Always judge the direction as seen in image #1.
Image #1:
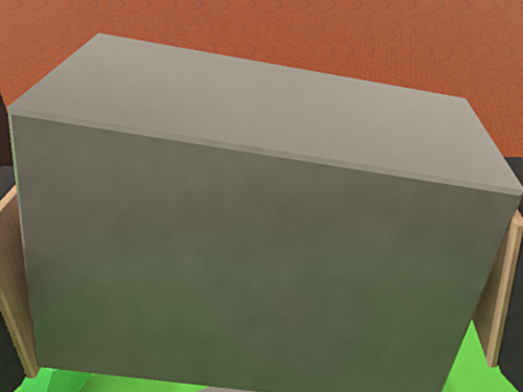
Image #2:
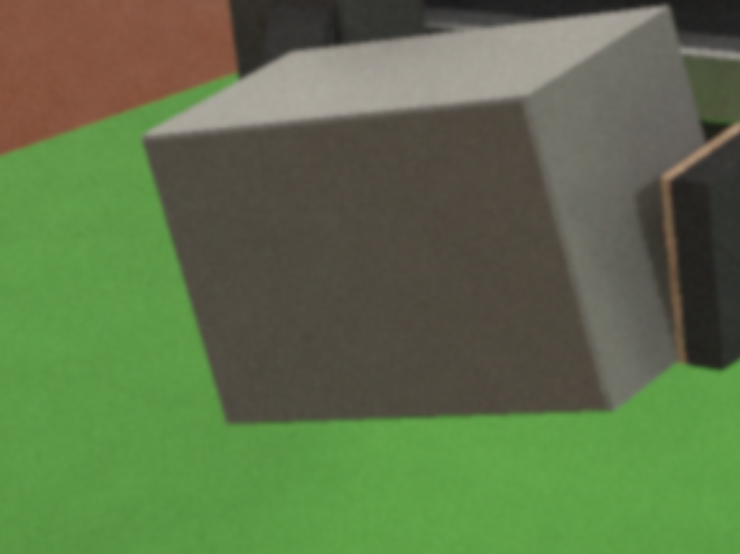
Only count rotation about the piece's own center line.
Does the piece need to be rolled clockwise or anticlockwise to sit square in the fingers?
Anticlockwise
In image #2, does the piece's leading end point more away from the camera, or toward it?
Toward
